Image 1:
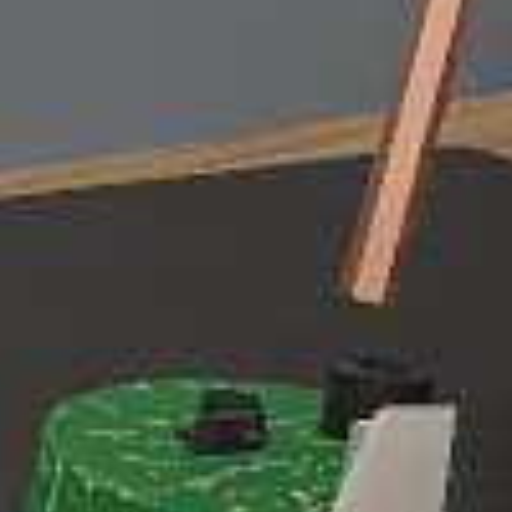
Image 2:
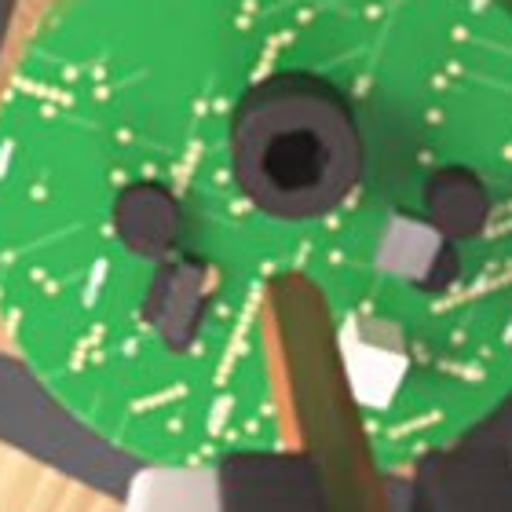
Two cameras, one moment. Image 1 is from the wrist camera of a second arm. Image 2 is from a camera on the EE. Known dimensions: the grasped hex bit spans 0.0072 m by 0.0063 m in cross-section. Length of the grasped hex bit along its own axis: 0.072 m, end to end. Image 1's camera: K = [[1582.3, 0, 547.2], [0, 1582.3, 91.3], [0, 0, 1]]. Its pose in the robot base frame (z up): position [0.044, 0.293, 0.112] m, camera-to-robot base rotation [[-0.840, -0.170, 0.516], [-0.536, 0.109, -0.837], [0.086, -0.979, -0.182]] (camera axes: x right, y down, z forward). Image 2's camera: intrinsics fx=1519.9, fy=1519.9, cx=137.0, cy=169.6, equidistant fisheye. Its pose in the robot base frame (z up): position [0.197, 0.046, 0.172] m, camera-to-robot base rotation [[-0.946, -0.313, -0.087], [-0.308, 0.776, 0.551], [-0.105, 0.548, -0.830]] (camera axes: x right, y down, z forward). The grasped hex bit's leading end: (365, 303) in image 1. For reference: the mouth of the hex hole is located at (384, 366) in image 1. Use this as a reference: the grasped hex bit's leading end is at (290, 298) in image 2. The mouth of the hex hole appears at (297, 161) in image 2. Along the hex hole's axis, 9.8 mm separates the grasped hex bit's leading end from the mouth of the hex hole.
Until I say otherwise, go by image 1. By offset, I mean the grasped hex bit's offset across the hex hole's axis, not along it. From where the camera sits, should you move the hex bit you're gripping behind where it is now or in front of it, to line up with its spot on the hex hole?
Behind
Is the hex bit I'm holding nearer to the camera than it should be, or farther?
It's nearer than it should be.
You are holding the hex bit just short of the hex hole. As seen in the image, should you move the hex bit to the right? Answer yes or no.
Yes
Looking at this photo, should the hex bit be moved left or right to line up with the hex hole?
It should be moved right.
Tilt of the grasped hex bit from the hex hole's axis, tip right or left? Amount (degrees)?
left, 4 degrees
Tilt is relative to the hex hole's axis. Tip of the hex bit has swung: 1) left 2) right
1
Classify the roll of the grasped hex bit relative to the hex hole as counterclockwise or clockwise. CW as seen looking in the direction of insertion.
counterclockwise
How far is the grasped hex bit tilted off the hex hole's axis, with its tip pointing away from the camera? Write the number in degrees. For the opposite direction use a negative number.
-6
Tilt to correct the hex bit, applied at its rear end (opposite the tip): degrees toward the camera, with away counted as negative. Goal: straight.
6°
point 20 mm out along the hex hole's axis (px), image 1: (412, 221)
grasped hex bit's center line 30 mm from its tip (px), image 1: (424, 78)
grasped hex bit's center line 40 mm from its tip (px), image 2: (331, 469)
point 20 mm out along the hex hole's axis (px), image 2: (308, 239)
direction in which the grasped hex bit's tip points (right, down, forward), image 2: [0.01, -0.26, 0.96]
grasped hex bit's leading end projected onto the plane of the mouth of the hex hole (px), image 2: (285, 257)
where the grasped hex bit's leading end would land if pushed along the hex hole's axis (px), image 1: (351, 377)
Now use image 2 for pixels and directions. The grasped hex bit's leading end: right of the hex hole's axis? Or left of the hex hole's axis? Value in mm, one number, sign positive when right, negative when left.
-2.6
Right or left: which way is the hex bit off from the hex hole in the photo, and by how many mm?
Left, 2.6 mm
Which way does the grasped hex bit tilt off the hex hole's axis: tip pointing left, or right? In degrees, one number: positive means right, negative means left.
-3
